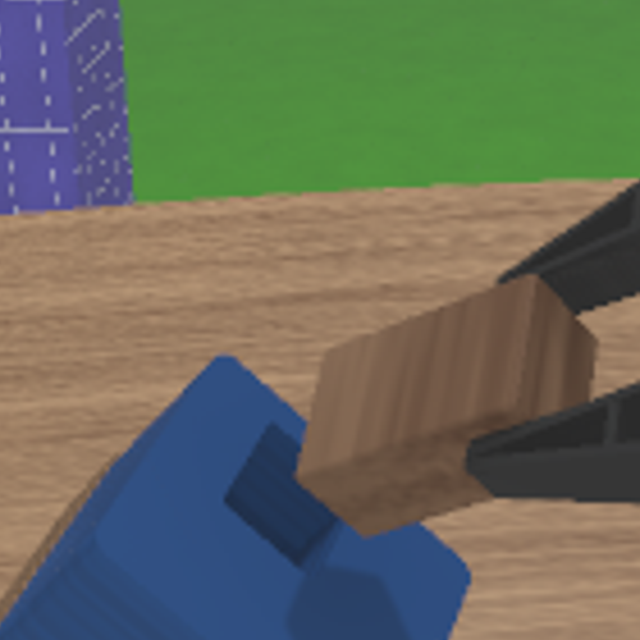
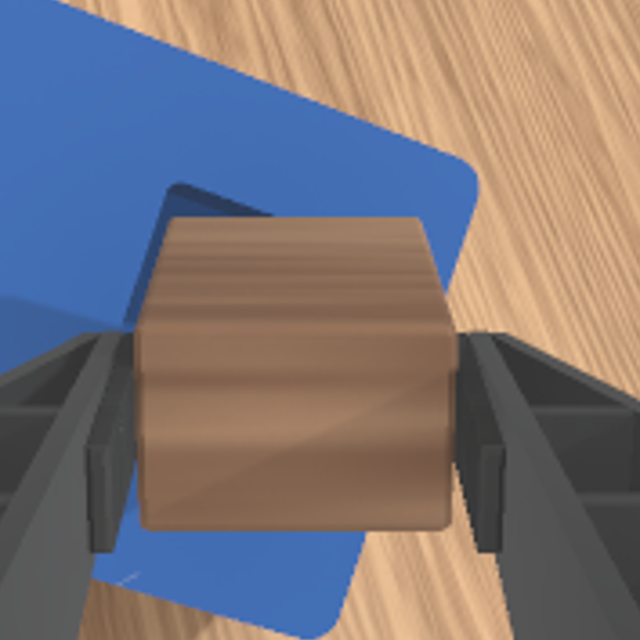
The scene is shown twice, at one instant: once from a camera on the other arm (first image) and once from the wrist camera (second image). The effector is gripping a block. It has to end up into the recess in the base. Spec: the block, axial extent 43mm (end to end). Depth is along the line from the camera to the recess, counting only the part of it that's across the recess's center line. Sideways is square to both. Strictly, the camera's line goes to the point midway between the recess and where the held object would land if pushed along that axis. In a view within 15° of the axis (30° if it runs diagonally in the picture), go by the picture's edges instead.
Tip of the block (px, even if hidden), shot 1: (342, 444)
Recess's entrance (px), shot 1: (292, 498)
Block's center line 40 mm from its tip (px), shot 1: (544, 376)
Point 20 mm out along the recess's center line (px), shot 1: (368, 427)
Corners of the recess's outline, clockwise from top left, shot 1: (271, 419), (358, 496), (315, 582), (221, 501)
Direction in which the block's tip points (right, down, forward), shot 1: [-0.79, 0.16, 0.59]
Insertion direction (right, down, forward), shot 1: [-0.65, 0.50, 0.58]
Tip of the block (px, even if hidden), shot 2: (295, 299)
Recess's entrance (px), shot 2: (258, 302)
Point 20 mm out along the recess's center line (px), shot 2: (307, 308)
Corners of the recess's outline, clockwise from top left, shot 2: (171, 177), (395, 260), (341, 422), (114, 346)
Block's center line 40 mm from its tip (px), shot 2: (295, 421)
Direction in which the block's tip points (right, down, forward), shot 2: [0.00, -0.30, 0.95]
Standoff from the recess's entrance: 0.0144 m
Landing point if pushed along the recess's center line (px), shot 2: (260, 295)
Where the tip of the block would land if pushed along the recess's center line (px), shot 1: (288, 495)

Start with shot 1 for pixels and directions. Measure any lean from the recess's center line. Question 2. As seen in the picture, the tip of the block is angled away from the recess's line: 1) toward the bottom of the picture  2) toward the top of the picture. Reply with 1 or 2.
2

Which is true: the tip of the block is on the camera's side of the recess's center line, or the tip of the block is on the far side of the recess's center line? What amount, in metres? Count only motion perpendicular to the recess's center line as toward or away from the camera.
Camera's side, 0.0001 m

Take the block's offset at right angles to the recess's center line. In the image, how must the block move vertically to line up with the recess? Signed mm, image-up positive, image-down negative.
-0.9 mm

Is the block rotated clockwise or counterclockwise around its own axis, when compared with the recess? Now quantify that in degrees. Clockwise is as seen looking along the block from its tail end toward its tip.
Counterclockwise, 21°
